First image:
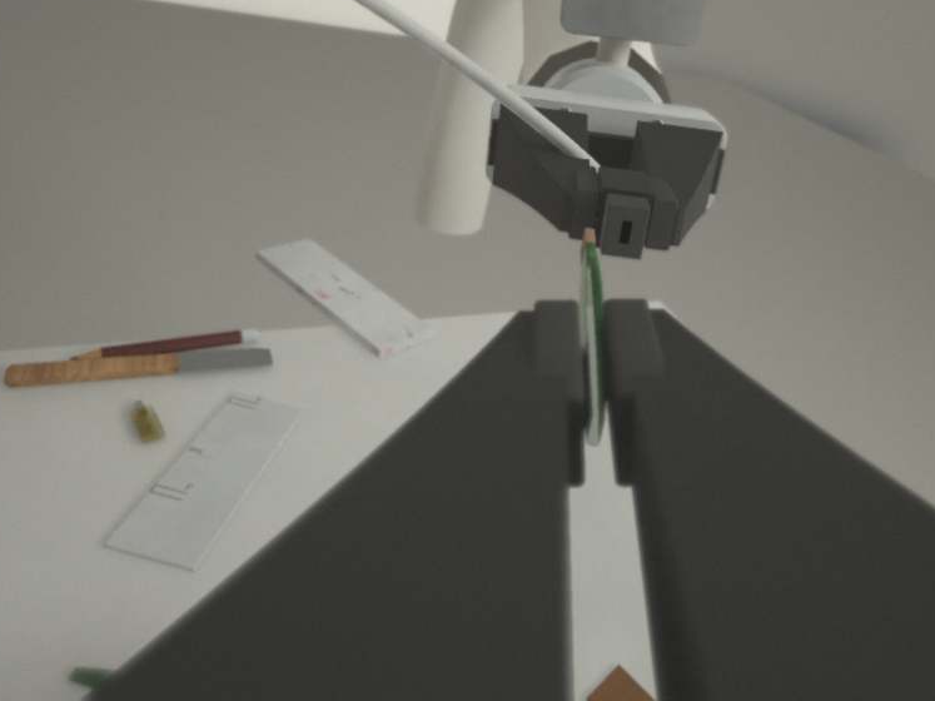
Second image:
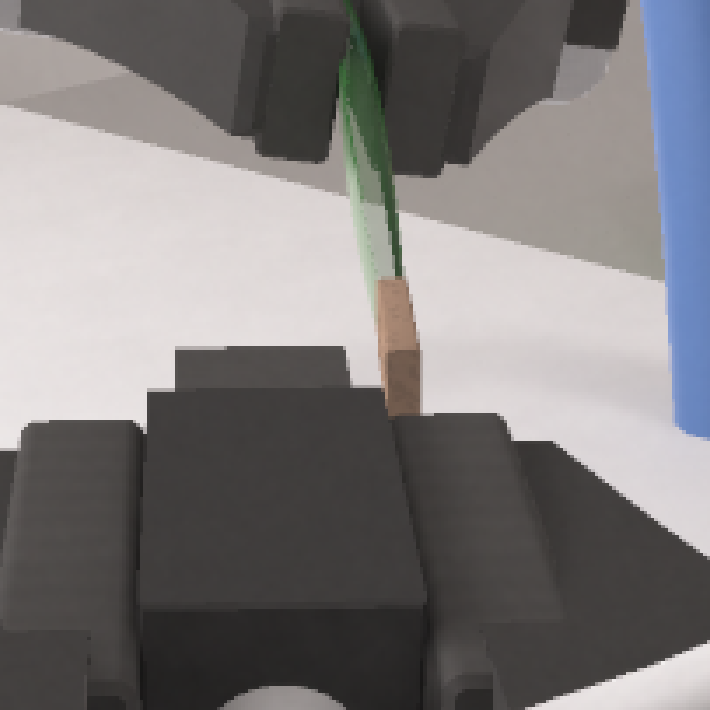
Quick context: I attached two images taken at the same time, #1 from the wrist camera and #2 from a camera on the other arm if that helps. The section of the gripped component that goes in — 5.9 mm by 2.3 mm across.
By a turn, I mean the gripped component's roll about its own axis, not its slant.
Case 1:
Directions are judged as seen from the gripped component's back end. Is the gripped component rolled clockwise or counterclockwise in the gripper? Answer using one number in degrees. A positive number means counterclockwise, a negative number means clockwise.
-12
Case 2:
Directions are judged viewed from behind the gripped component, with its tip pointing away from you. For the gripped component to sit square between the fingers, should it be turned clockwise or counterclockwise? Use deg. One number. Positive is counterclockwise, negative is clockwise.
12
